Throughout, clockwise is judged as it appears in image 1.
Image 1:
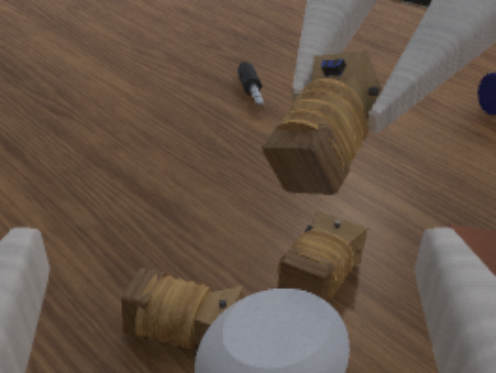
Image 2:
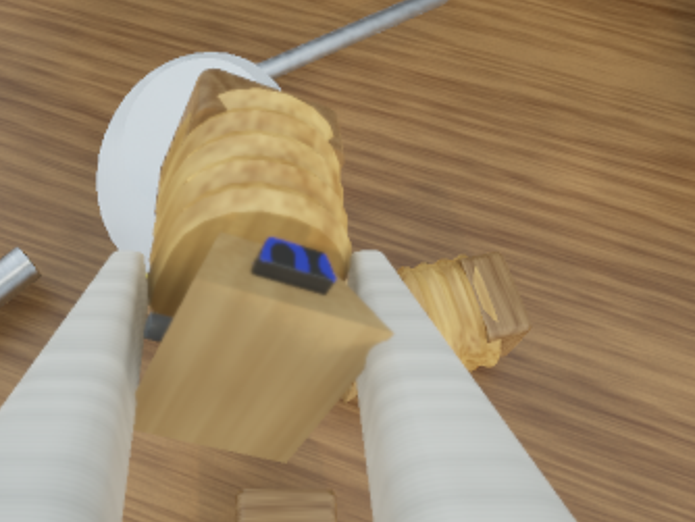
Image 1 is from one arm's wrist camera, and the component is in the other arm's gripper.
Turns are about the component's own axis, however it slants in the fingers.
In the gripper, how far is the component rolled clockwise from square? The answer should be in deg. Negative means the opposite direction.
-22.2
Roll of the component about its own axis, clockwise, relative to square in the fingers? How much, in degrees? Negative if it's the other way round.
-22.2
